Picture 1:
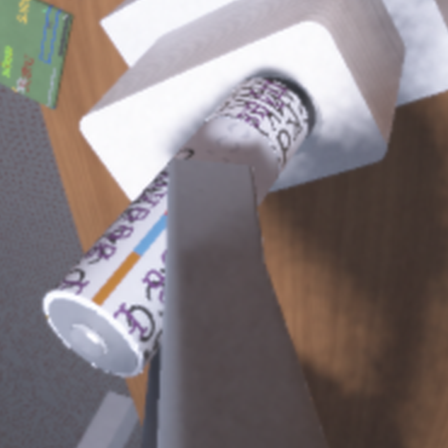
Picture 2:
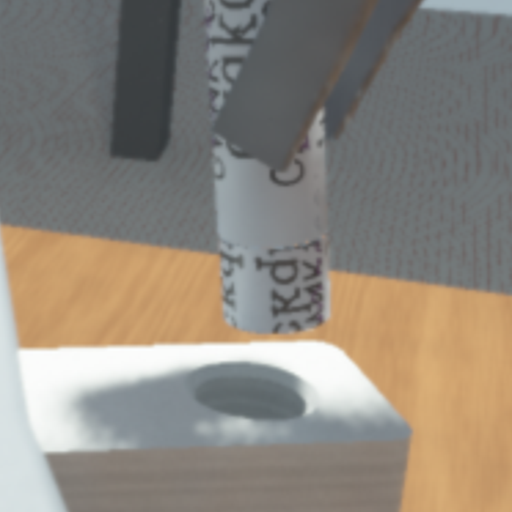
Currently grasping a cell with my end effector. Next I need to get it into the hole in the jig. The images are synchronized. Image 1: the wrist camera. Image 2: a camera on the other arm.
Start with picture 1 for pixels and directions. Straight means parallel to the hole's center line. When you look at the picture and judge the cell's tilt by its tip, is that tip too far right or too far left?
The tip is too far right.
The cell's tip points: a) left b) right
b
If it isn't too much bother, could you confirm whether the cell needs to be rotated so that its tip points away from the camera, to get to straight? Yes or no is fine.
Yes
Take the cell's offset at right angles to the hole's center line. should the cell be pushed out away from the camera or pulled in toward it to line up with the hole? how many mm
pushed out away from the camera, 7.9 mm
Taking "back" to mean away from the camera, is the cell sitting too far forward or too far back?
too far forward
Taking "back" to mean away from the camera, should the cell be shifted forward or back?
back
